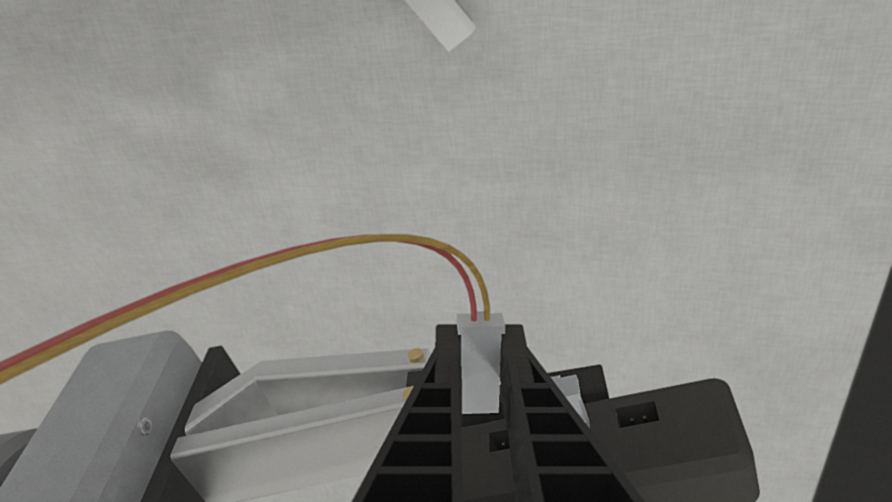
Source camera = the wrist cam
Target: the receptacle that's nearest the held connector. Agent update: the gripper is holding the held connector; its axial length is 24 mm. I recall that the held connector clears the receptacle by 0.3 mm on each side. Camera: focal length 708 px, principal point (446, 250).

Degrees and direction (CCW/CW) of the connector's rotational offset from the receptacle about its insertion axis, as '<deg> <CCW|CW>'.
7 CCW

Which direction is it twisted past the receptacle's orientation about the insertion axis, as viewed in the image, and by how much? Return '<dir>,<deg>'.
counterclockwise,7

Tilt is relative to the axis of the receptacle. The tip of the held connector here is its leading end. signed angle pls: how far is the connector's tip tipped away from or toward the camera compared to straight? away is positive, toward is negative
-6°

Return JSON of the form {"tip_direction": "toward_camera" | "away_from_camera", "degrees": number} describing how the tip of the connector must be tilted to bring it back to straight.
{"tip_direction": "away_from_camera", "degrees": 6}

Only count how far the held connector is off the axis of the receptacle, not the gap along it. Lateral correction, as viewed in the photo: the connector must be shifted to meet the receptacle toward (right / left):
Right

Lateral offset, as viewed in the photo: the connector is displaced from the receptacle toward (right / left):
Left

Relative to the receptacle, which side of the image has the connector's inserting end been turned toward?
Left

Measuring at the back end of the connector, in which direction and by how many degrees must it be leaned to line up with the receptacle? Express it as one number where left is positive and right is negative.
+22°
